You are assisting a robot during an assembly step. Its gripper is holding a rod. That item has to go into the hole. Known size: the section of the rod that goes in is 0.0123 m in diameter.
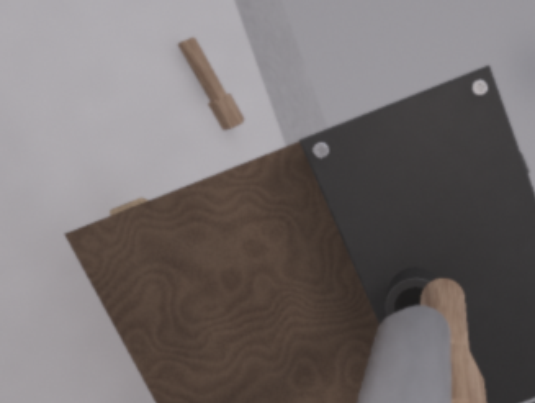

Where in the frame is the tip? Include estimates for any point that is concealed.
[442, 297]

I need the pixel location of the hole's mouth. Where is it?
[415, 307]

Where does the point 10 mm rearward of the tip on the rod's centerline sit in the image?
[442, 312]

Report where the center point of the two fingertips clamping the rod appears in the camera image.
[444, 393]

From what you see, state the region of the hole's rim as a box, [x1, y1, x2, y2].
[394, 287, 436, 327]

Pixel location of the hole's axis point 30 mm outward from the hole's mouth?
[415, 347]

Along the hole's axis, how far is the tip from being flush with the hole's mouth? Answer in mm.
11.9 mm

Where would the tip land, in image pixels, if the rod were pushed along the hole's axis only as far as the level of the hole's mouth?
[440, 284]

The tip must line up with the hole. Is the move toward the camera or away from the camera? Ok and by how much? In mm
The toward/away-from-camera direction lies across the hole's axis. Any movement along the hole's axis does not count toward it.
away, 6.5 mm

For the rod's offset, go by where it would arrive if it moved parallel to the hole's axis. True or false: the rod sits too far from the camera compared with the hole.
False
